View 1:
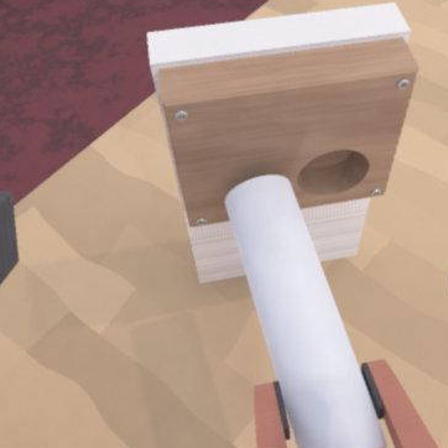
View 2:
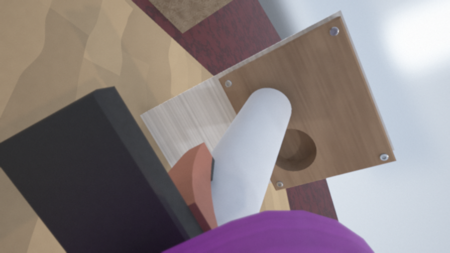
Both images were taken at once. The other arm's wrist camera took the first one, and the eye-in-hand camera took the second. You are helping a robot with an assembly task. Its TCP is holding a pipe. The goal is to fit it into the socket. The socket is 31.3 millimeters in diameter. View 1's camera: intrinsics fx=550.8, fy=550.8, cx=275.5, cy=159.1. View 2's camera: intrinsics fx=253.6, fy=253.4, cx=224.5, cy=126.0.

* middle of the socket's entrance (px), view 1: (333, 174)
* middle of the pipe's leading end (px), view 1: (257, 194)
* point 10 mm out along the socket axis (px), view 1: (339, 193)
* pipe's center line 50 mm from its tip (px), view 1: (296, 309)
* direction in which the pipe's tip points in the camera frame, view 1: [-0.30, -0.81, 0.50]
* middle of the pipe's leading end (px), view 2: (268, 109)
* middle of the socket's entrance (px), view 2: (291, 150)
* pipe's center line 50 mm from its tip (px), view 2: (244, 156)
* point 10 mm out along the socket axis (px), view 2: (290, 158)
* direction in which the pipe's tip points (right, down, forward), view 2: [0.36, -0.50, 0.79]
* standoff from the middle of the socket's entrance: 3.3 mm
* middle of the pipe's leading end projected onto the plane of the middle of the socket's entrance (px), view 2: (269, 107)
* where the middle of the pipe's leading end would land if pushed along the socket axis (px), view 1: (256, 187)

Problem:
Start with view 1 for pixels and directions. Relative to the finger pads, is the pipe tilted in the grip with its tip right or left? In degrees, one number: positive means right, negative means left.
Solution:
-6

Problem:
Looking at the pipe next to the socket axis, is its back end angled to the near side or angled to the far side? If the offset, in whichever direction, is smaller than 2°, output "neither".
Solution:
far side

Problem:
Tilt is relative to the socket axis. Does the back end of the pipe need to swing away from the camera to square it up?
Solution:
No

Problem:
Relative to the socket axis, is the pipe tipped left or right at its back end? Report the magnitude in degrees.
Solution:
right, 5°

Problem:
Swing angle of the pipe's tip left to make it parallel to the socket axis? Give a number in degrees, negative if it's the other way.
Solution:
-5

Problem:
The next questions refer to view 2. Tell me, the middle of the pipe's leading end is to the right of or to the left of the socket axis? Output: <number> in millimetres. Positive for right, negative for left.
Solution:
-21.4

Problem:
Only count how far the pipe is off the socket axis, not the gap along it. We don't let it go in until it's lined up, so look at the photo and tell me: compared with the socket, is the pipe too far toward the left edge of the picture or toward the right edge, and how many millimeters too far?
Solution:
Toward the left edge, 21.4 mm

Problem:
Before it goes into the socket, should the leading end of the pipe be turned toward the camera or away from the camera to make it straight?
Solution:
away
